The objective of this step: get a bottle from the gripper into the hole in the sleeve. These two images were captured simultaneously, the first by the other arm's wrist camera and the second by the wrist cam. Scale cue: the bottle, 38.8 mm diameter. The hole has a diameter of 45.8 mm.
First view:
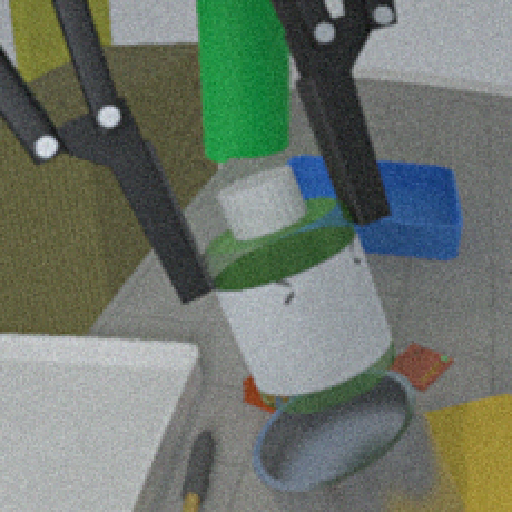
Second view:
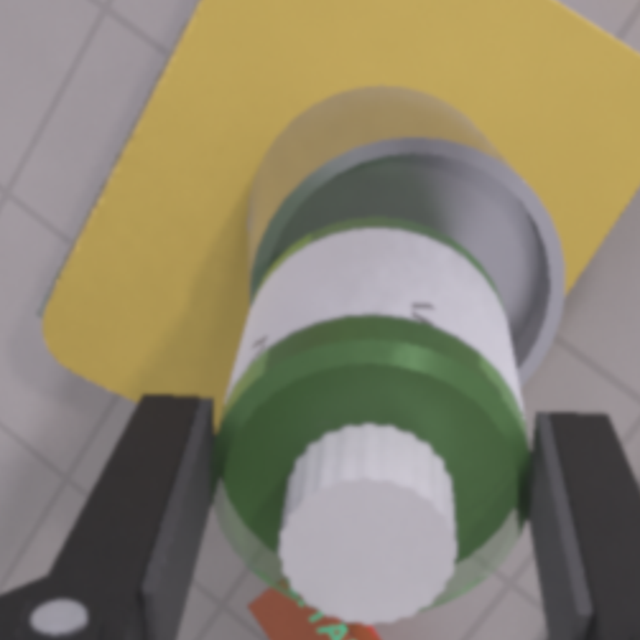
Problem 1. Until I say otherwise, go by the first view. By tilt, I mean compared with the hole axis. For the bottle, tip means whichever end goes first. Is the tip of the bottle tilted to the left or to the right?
The tip is tilted to the left.
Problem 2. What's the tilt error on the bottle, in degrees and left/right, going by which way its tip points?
6° left
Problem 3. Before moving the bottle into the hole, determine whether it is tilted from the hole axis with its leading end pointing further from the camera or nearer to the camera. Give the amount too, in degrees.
nearer, 4 degrees
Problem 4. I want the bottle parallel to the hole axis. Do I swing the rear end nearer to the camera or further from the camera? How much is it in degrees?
nearer, 4 degrees
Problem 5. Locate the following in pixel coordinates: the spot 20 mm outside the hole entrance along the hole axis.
(301, 370)
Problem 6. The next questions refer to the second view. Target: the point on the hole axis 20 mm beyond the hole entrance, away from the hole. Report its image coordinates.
(425, 340)
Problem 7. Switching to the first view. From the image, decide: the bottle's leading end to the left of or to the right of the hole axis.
right
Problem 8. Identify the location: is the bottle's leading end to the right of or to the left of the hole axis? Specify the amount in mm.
right, 6.0 mm
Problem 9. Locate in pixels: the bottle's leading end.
(330, 377)
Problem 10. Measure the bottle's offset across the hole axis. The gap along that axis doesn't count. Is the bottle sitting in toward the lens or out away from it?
out
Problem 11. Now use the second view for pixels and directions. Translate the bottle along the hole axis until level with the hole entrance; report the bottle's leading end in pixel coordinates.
(369, 308)
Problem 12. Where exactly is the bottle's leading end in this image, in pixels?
(377, 335)
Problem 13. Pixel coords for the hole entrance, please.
(408, 295)
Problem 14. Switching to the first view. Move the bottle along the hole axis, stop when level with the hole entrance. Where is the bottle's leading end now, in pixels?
(347, 410)
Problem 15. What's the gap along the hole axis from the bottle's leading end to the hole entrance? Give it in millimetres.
12.3 mm
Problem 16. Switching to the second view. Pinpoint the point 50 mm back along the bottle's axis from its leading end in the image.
(369, 512)
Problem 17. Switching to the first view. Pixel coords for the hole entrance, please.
(331, 424)
